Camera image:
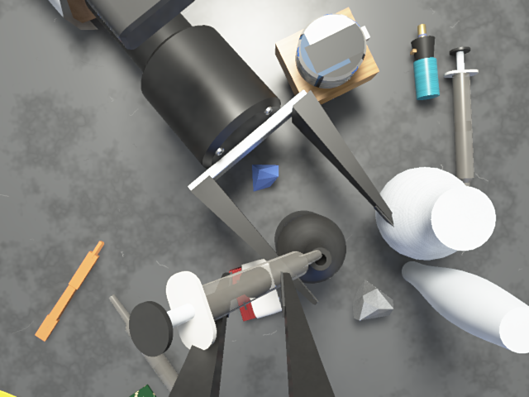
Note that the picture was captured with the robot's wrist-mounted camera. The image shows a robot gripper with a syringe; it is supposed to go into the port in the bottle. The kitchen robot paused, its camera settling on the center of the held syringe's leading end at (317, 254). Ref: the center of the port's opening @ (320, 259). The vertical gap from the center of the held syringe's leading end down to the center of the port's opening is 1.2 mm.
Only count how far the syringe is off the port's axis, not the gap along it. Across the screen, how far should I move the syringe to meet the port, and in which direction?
1.6 mm to the right
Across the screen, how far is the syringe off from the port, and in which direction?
1.6 mm to the left
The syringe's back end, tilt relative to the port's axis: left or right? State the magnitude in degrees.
left, 29°
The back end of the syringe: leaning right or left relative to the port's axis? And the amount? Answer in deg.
left, 29°
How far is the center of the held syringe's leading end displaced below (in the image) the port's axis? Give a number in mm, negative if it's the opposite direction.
-2.5
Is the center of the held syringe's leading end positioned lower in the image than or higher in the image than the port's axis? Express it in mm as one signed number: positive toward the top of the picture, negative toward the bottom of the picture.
+2.5
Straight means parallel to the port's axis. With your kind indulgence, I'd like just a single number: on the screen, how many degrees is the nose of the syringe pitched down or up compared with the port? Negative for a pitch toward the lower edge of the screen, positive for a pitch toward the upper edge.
+2°
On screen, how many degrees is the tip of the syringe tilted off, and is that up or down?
2°, up
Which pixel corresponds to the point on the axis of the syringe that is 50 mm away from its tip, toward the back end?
(267, 276)
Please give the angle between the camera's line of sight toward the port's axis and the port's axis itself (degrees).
12°
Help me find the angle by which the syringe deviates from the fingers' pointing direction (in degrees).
36°
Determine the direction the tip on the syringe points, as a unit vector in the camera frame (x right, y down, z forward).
[0.48, -0.04, 0.88]
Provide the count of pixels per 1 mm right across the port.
2.1
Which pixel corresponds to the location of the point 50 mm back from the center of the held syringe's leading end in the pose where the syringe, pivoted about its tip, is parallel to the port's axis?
(336, 276)
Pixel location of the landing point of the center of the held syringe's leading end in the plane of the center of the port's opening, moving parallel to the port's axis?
(317, 254)
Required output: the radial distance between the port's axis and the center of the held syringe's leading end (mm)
3.0 mm
